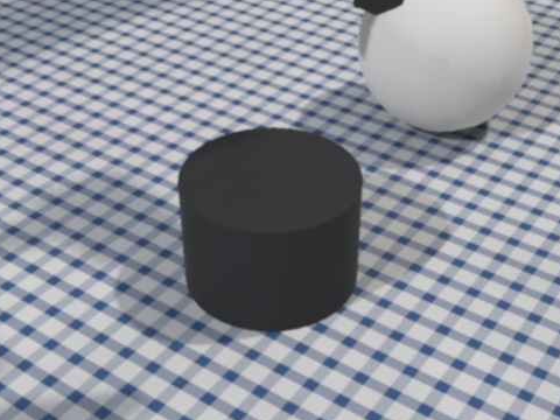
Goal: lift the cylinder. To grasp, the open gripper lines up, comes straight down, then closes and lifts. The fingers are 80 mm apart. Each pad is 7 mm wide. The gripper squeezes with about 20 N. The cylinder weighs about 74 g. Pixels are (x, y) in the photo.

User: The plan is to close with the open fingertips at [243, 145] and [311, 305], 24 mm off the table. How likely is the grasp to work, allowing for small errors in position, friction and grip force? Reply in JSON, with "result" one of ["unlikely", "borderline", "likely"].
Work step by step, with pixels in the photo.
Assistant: Way in: clear.
The fingers overlap it by 13 mm from their tips.
Width at the pads: 53 mm
Once gripped, the pads press on it head-on.
Weight: about 74 g
Center of mass: [270, 225], 1 mm horizontally from the middle of where it's gripped
The pads can hold that.
Answer: {"result": "likely"}
